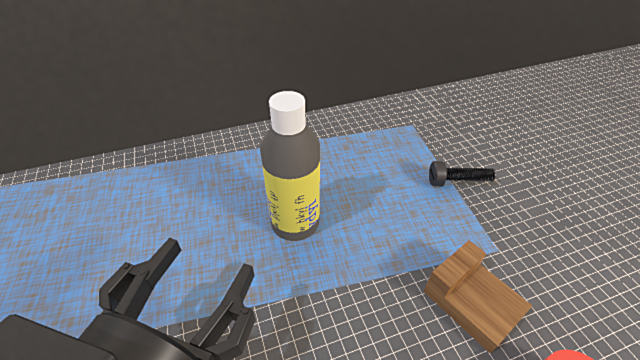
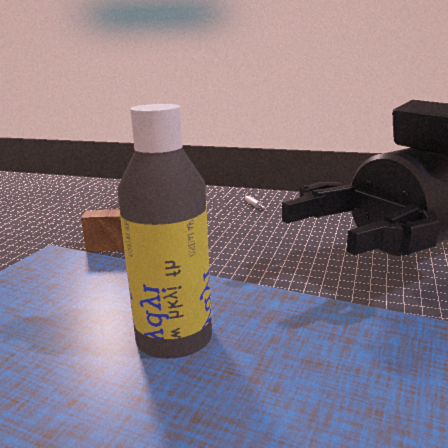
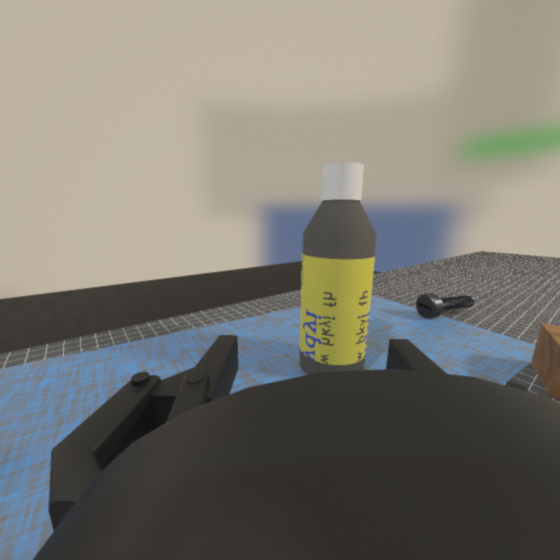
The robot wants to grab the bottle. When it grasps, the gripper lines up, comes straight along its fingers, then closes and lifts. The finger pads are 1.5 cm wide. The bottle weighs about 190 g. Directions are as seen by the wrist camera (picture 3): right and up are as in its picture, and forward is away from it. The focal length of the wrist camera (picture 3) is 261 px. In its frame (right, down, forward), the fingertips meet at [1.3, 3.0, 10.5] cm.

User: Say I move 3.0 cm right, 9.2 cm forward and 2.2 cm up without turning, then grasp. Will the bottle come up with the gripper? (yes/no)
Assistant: yes
